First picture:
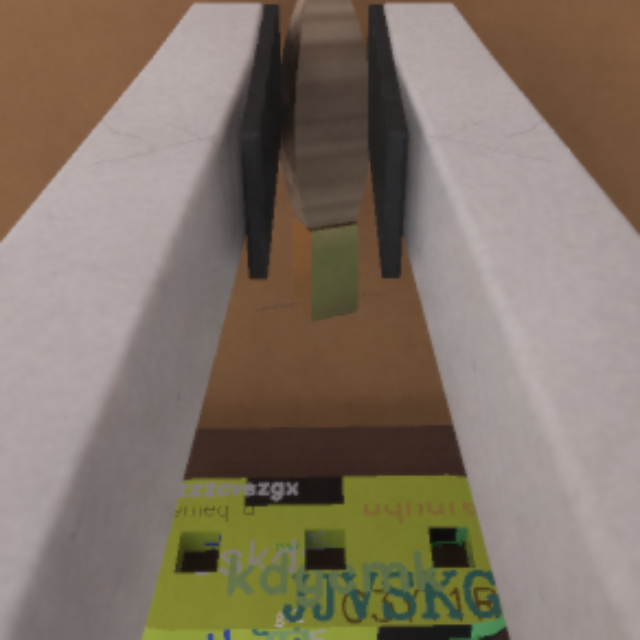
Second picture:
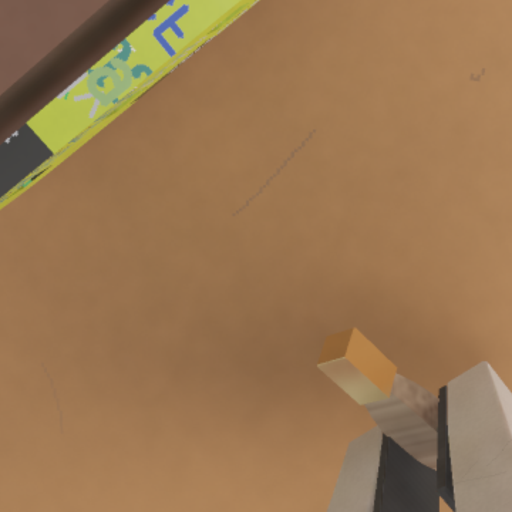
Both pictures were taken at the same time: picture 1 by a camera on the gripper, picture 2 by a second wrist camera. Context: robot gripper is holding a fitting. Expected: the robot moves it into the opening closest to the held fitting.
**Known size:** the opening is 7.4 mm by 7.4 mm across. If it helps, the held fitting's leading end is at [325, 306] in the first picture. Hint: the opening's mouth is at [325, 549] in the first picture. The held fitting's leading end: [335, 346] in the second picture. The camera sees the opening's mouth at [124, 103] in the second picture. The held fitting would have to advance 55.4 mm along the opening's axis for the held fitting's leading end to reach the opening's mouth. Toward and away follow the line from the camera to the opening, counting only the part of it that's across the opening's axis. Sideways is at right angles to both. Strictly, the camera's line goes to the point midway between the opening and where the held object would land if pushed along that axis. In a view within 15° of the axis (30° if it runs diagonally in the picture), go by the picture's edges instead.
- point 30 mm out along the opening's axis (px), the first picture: [325, 436]
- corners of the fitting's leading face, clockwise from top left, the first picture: [293, 300], [337, 292], [357, 312], [311, 322]
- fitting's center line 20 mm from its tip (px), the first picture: [324, 176]
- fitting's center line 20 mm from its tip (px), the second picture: [398, 404]
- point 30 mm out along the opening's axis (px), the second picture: [244, 245]
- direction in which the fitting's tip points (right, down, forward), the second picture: [-0.57, -0.60, -0.56]
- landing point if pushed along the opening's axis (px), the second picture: [128, 101]
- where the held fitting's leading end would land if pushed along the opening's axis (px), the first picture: [325, 537]

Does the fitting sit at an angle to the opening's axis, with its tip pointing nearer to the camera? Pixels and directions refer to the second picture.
yes

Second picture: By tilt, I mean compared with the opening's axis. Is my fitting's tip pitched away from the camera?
No.

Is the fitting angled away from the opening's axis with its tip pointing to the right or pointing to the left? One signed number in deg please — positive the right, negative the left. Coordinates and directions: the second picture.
-6

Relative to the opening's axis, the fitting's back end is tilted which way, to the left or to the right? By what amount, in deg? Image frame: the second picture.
6° right

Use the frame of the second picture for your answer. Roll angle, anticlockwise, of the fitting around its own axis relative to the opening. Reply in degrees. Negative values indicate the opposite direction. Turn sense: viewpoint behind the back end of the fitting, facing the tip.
+23

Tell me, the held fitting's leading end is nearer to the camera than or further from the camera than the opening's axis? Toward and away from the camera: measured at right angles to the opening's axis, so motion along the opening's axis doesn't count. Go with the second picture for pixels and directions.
further

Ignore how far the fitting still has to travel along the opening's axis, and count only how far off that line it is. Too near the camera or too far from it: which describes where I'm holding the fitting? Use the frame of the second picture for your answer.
Too far from it.

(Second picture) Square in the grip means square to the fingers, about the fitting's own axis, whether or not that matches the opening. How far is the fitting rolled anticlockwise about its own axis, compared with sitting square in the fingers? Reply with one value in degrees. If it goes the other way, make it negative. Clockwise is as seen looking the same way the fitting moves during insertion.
+23

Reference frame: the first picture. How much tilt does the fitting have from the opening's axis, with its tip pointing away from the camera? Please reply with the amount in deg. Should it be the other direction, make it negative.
-16

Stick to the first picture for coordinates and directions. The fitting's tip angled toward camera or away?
toward

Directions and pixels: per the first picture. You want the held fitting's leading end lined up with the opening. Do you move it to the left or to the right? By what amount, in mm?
0.1 mm left

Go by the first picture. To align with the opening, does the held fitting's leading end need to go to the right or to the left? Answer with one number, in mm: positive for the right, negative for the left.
-0.1
